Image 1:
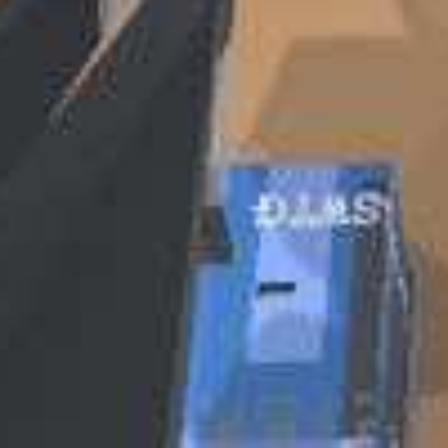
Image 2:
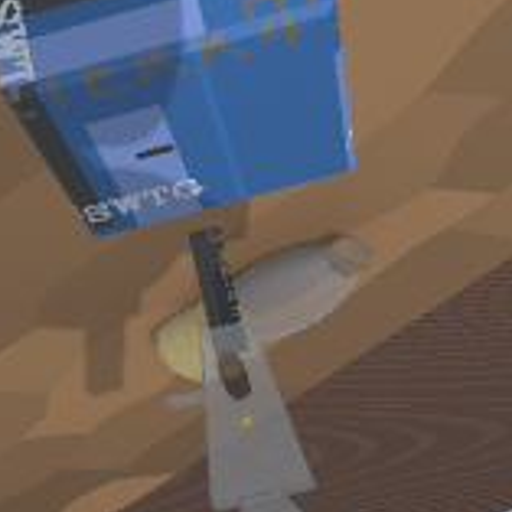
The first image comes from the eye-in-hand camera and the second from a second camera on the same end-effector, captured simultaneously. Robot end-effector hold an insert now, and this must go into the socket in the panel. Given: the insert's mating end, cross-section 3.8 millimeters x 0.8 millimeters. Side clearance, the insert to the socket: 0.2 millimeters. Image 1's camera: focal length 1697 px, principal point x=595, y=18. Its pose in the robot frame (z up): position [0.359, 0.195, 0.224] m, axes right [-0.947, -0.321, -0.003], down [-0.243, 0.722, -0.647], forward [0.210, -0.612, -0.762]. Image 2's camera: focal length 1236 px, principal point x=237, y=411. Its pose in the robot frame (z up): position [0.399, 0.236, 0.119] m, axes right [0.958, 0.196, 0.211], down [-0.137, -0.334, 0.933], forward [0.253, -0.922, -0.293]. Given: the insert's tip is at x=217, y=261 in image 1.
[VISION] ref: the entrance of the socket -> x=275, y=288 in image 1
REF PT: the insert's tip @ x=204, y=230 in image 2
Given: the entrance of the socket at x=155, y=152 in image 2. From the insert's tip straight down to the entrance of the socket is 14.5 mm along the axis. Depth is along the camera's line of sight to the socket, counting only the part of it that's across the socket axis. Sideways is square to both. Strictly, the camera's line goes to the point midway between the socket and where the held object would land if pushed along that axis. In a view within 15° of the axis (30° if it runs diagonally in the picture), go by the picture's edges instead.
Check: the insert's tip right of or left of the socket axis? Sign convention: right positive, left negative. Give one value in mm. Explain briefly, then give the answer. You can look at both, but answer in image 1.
Tip at x=217, y=261, socket at x=275, y=288
Gap along the axis ≈ 14.5 mm
Pushed straight in, it lands at x=237, y=324
Its miss has a component of 46.9 px left
Scale that way ≈ 8.33 px/mm
Offset = 46.9 / 8.33 = 5.6 mm
=> -5.6
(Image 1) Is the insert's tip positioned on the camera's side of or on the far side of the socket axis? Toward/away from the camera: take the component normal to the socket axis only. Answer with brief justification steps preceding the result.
Image 1: tip at x=217, y=261, socket at x=275, y=288
Image 2: tip at x=204, y=230, socket at x=155, y=152
Let g be the gap along the axis, d the offset away from image 1's camera, and s the offset to the right in image 1
s ≈ -5.6 mm
In image 1 it looks 4.9 mm out along the axis: 0.54 g + 0.84 d + 0.02 s = 4.9
In image 2 it looks 9.9 mm out along the axis: 0.87 g + 0.44 d + 0.21 s = 9.9
Solving: g = 14.4 mm, d = -3.3 mm
=> camera's side
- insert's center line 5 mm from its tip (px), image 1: x=210, y=234
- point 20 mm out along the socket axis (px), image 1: x=250, y=197
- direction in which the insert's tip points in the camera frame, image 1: [0.00, 0.71, 0.71]
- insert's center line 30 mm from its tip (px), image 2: x=259, y=478
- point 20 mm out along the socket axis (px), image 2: x=187, y=297
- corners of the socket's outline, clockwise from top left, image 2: x=137, y=154, x=170, y=145, x=173, y=150, x=139, y=159
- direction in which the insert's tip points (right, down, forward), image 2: [-0.21, -0.95, 0.22]
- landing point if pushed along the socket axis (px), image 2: x=179, y=123
